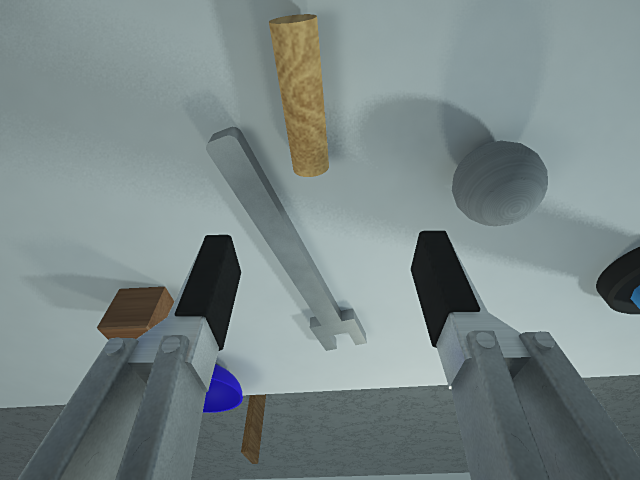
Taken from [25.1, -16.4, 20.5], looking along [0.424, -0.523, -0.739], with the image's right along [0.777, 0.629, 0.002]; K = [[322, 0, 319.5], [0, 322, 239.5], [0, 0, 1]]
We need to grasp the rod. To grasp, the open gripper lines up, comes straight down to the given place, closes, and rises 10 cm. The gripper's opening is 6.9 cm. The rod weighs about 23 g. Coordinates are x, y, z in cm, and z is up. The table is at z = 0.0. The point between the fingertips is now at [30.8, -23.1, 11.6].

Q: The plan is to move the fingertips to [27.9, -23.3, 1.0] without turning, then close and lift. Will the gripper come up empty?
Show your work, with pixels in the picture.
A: Open fingertips: [226, 110] and [342, 107]
Their height above the table: 1.0 cm
Way in: clear.
The fingers overlap it by 1.4 cm from their tips.
Width at the pads: 2.4 cm
Once gripped, the pads press on it head-on.
Weight: about 23 g
Center of mass: [303, 104], 0.3 cm horizontally from the middle of where it's gripped
The pads can hold that.
Answer: No.

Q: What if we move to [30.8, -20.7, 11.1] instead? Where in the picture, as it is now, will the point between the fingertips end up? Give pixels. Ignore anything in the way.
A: [367, 207]

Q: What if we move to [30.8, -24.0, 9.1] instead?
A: [312, 225]

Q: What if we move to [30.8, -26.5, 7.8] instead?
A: [283, 238]

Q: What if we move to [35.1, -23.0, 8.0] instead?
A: [388, 239]

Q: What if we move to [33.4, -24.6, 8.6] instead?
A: [343, 251]

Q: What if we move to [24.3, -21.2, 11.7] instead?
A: [183, 109]

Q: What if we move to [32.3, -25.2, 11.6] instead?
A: [320, 294]

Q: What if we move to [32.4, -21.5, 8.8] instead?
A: [374, 205]
